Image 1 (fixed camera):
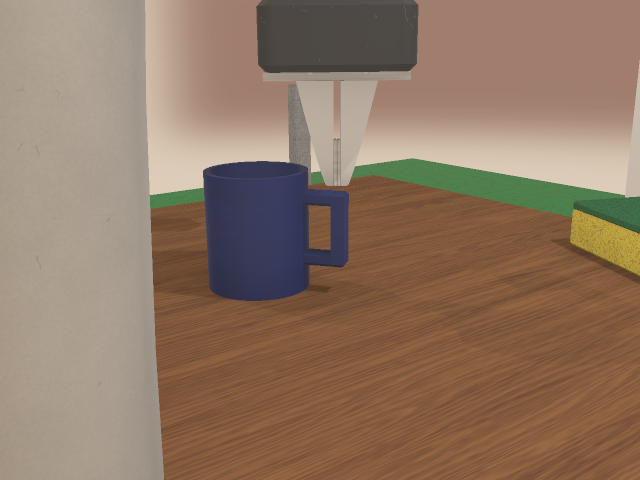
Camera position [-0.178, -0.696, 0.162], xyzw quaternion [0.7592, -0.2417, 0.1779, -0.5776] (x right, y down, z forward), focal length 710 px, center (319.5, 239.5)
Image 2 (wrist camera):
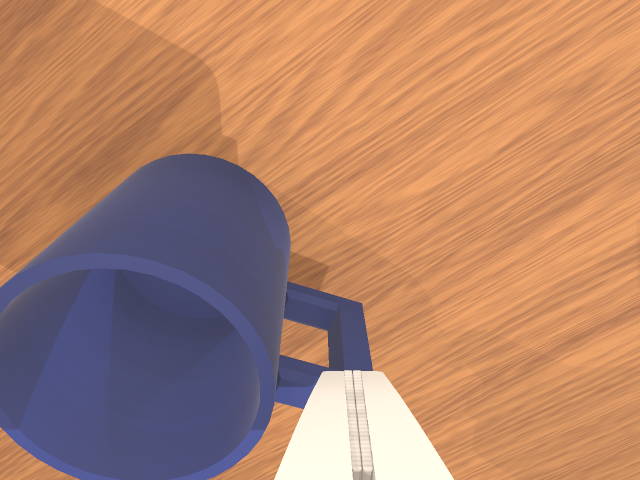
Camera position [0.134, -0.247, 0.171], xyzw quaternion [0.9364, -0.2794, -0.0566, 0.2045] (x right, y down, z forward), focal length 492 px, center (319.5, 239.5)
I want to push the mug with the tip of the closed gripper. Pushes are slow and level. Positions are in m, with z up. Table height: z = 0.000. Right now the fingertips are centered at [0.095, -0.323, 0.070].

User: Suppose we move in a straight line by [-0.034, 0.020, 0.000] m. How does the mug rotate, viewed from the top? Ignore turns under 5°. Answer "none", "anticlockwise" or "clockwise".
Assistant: clockwise
